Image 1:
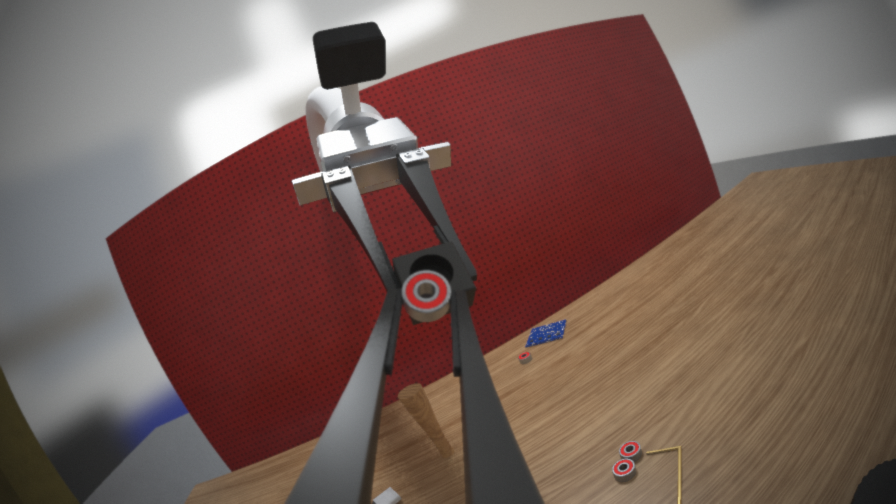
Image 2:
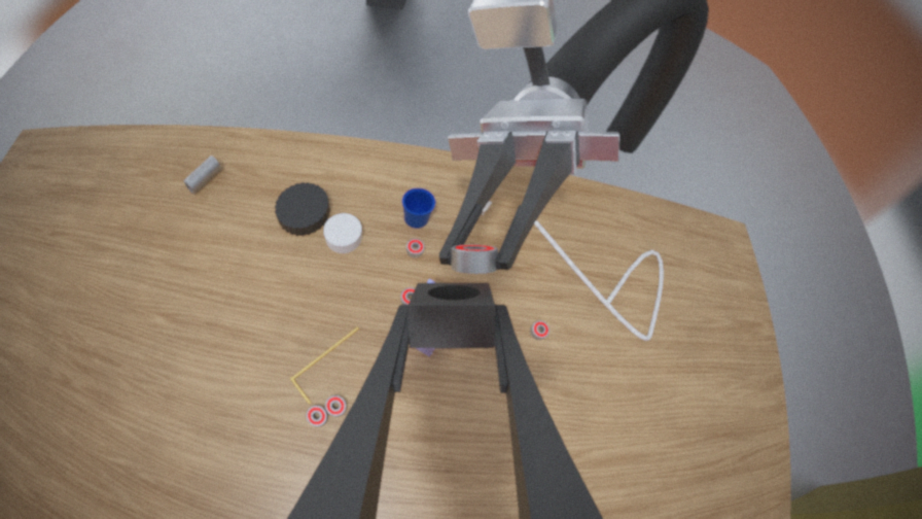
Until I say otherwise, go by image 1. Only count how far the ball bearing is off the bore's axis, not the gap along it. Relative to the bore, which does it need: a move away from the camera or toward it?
away

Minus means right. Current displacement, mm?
2 mm
